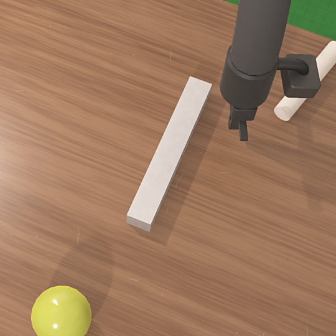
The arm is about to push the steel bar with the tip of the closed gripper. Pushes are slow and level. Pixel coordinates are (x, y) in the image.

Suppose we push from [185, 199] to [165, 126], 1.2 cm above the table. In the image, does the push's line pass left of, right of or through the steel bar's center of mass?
Through it

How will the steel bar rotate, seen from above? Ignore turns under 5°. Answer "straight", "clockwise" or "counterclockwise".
straight
